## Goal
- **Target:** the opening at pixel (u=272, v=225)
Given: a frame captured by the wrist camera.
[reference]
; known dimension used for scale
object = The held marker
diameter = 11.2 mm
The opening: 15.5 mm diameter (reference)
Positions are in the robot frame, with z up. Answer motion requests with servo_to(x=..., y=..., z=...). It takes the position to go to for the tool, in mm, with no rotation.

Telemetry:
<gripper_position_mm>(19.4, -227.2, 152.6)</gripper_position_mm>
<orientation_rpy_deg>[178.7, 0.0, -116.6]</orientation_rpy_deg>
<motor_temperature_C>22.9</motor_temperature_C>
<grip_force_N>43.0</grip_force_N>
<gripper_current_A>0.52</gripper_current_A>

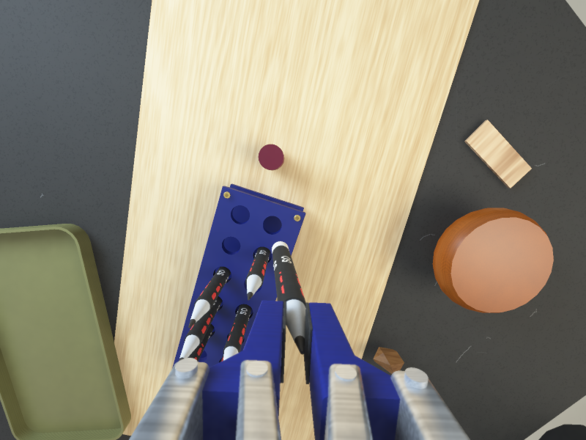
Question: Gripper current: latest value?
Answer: 0.52 A

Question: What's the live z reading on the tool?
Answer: 152.6 mm

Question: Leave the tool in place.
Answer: servo_to(x=19.4, y=-227.2, z=152.6)
